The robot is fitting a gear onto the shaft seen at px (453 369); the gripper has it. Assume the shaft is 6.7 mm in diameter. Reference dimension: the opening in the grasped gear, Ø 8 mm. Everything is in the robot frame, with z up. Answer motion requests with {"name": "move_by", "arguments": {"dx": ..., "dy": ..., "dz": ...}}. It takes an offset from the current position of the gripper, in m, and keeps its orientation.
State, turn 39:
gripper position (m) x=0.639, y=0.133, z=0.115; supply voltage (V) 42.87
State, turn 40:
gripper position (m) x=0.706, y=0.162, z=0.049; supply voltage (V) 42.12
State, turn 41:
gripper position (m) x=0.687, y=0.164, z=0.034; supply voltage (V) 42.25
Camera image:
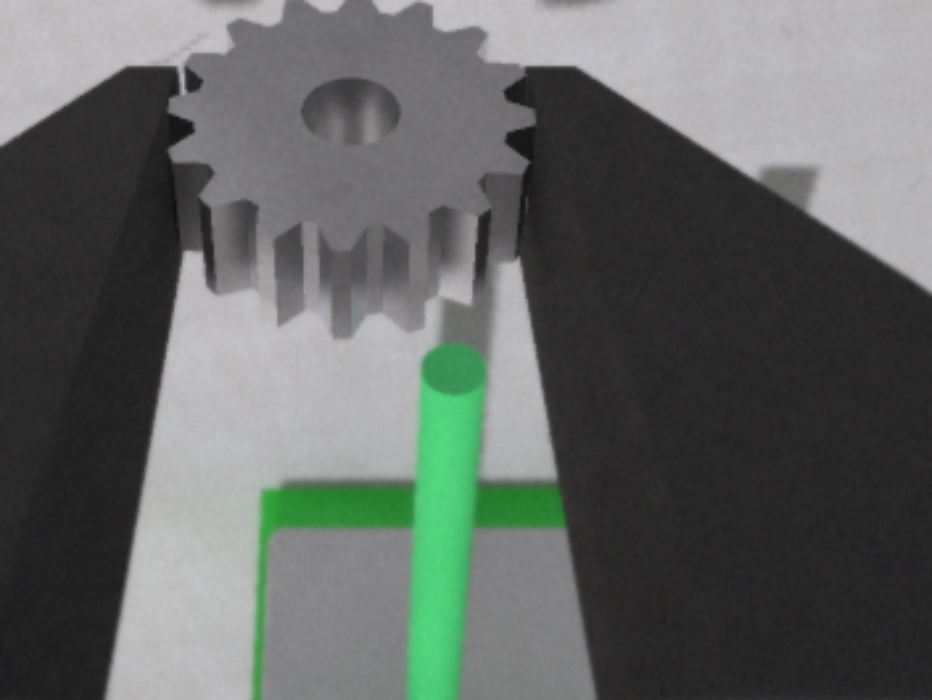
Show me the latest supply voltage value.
42.25 V
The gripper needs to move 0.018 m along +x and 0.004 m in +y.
{"name": "move_by", "arguments": {"dx": 0.018, "dy": 0.004, "dz": 0.000}}
